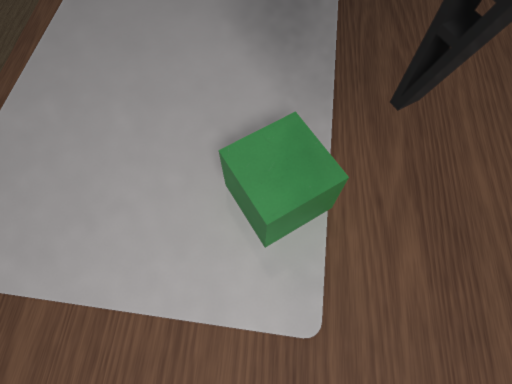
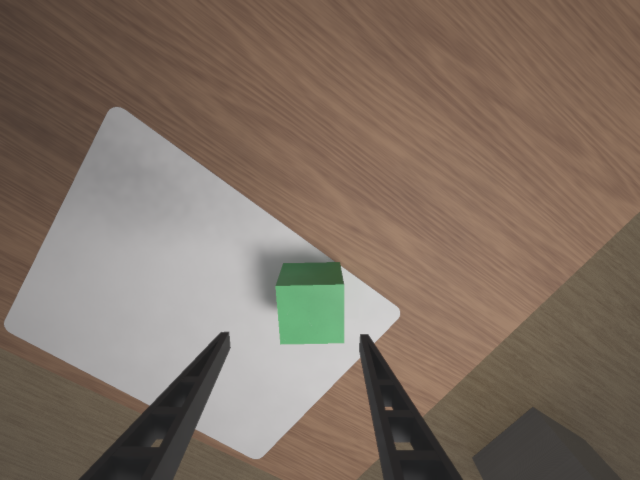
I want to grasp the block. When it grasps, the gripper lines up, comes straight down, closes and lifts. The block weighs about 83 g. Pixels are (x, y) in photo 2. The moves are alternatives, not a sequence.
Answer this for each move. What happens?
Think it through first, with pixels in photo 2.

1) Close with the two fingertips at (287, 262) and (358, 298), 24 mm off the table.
Way in: clear.
The fingers overlap it by 17 mm from their tips.
They meet a corner or a slope.
That's too steep for friction to hold.
Answer: It slips out as the fingers close.

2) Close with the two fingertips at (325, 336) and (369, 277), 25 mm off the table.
Way in: clear.
The fingers overlap it by 16 mm from their tips.
They meet a corner or a slope.
That's too steep for friction to hold.
Answer: It slips out as the fingers close.

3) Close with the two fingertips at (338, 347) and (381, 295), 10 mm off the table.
Way in: clear.
Between the pads: nothing. They close 10 mm to the side of it.
Answer: The fingers miss it, and close on air.
